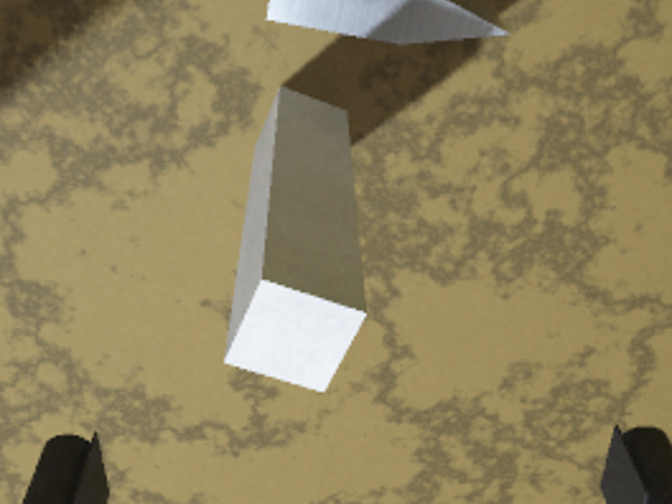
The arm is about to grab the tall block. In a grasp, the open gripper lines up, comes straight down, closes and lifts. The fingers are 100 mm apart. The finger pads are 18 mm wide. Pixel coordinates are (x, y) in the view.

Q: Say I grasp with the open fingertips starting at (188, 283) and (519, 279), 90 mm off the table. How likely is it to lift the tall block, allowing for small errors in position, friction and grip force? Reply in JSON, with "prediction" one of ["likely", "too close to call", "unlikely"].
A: {"prediction": "likely"}
